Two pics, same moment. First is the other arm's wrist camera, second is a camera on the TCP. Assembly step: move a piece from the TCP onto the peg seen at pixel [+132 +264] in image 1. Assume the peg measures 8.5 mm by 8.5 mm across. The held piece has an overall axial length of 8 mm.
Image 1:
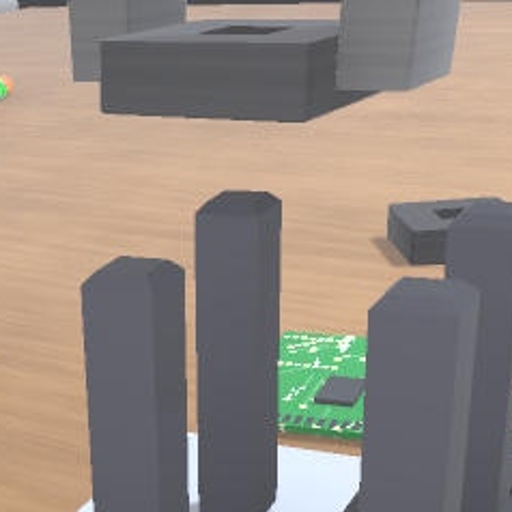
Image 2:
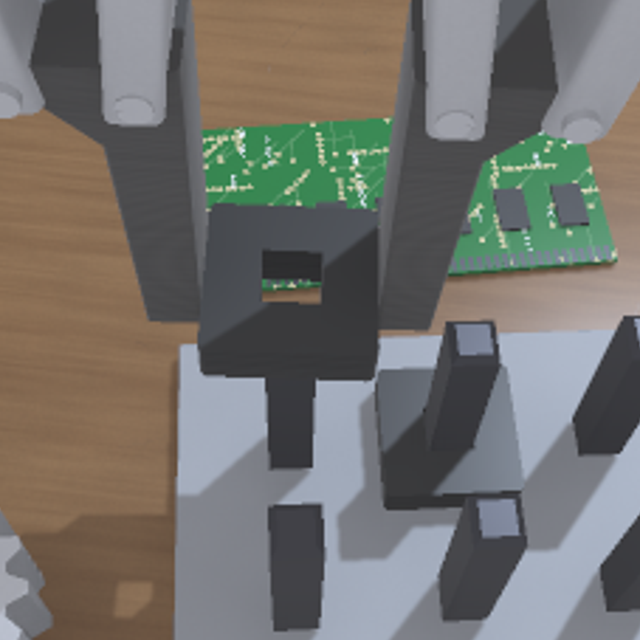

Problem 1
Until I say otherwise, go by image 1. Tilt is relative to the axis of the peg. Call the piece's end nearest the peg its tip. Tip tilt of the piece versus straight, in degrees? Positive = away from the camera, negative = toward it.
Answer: -1.6°
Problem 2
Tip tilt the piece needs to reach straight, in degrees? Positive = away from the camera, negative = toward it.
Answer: +1.6°
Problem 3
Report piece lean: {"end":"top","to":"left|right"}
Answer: {"end":"top","to":"right"}
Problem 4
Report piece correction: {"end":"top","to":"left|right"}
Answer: {"end":"top","to":"left"}
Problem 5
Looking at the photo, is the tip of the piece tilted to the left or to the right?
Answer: To the left.
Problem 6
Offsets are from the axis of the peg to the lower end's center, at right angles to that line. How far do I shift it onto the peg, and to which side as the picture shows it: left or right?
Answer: 13.1 mm to the left
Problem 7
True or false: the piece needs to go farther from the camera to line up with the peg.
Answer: False
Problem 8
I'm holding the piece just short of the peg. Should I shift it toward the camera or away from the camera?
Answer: I should shift it toward the camera.
